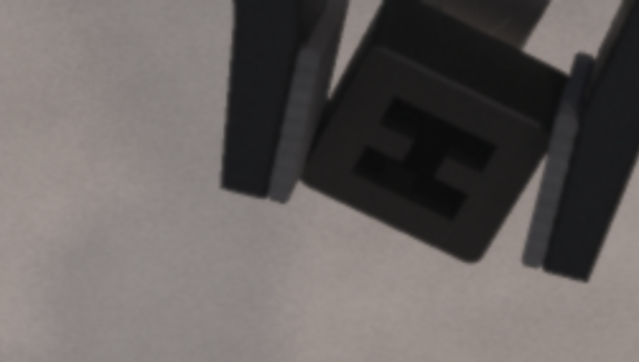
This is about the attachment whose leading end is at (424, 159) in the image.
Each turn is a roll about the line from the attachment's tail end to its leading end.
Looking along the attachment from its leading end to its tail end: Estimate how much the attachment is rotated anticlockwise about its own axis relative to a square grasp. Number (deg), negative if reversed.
-13.8
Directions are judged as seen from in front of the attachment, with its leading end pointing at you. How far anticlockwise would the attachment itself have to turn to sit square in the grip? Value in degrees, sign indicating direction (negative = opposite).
13.8
